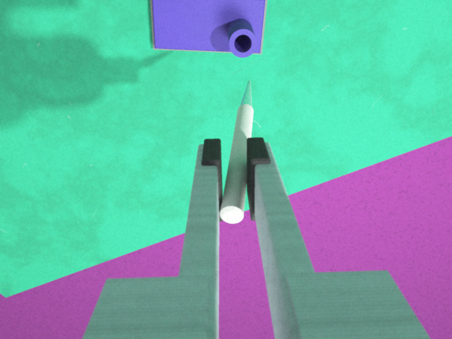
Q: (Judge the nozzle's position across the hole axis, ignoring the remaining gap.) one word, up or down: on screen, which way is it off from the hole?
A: up
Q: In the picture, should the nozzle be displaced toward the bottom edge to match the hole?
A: Yes
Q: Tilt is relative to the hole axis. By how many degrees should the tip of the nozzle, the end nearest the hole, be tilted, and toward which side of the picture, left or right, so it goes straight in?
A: 7° to the left
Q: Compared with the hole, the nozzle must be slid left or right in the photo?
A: Right
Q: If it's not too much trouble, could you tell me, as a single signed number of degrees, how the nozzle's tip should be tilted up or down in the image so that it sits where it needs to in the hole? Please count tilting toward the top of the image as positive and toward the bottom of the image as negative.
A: -4°
